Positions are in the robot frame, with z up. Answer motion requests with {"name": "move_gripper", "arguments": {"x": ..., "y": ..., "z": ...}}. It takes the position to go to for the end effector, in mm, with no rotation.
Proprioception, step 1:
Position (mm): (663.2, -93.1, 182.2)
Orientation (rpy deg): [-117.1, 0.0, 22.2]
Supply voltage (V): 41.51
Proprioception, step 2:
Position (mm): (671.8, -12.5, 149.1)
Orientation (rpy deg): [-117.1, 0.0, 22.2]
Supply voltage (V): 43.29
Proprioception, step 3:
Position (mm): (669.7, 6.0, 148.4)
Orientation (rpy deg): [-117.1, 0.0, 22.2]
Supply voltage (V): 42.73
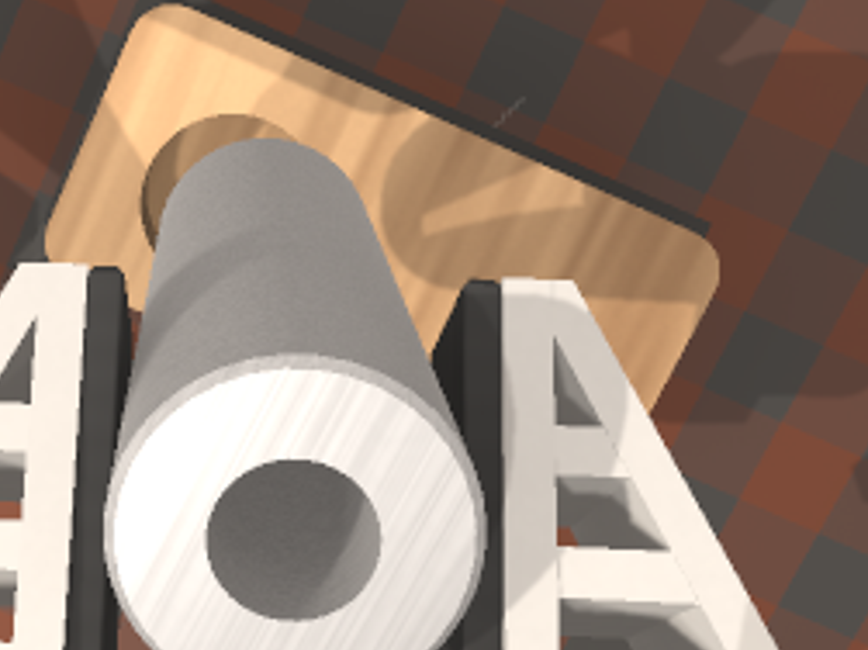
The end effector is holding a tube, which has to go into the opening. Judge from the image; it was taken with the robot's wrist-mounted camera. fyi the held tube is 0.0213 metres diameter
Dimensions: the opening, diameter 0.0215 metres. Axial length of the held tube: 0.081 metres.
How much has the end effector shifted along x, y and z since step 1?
(6.5, 99.1, -33.8)
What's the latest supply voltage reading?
42.73 V
